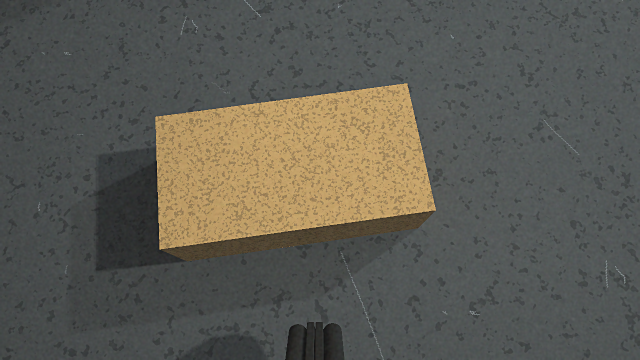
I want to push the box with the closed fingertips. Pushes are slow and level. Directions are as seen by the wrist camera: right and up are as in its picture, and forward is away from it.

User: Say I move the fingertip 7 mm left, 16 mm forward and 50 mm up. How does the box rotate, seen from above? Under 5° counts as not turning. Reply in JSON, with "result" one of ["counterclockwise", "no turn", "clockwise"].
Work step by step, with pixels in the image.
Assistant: The push goes from [316, 356] to [294, 183].
In the image, it goes mostly up.
The center of mass is at [293, 175]. Projected to the push's height, it's at [292, 169].
The push's line passes through the center of mass.
Pushing up, through the center of mass, slides it with almost no turn.
Answer: {"result": "no turn"}

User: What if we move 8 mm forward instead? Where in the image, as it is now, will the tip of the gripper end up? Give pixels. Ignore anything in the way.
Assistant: [316, 346]
